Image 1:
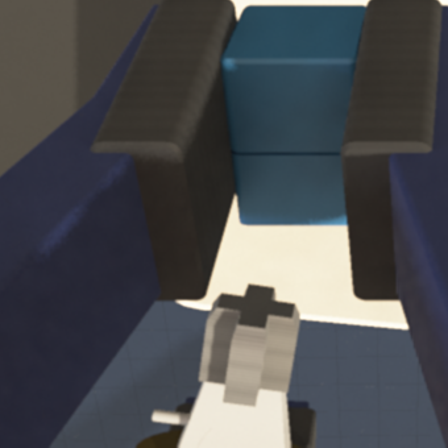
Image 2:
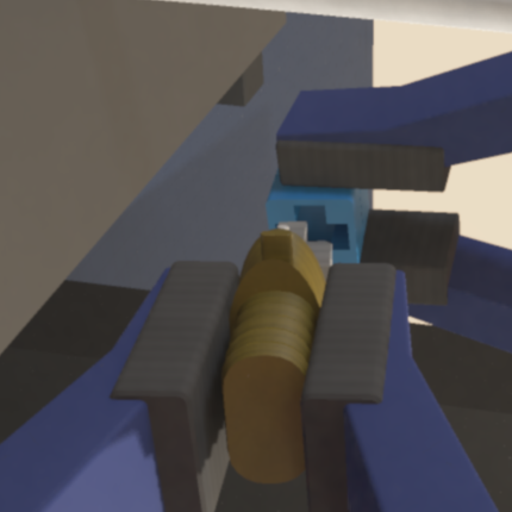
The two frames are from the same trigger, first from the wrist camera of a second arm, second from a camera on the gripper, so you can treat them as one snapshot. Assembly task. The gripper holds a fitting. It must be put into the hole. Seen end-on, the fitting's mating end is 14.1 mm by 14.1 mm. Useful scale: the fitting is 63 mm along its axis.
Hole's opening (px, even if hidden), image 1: [311, 189]
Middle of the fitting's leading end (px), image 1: [256, 305]
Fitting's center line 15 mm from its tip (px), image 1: [244, 383]
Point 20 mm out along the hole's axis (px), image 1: [320, 297]
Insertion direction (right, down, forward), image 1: [0.00, -0.89, -0.46]
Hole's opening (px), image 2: [312, 237]
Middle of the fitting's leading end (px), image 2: [295, 252]
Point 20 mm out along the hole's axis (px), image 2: [298, 291]
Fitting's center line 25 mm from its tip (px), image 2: [286, 305]
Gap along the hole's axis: 21.2 mm
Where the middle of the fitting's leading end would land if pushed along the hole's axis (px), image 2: [310, 196]
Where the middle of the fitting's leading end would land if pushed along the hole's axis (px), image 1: [243, 191]
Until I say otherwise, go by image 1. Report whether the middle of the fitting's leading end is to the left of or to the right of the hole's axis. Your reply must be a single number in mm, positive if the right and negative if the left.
-9.9
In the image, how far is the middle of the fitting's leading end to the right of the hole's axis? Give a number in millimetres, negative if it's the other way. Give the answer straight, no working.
-9.9
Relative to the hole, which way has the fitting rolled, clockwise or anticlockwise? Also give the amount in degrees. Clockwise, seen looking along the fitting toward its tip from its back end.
2° clockwise
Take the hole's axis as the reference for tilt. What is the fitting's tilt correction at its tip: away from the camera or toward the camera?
The tip needs 4° toward the camera.
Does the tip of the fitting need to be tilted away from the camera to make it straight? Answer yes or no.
no
